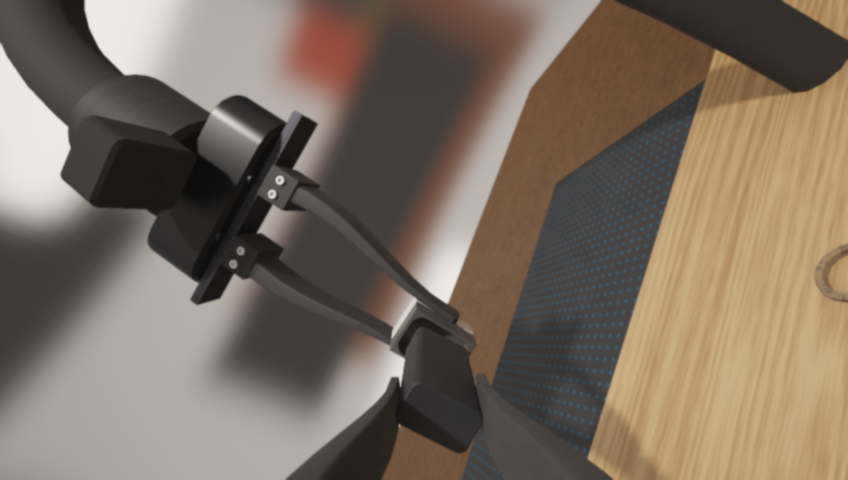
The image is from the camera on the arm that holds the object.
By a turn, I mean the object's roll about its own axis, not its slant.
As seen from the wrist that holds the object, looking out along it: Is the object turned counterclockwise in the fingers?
No
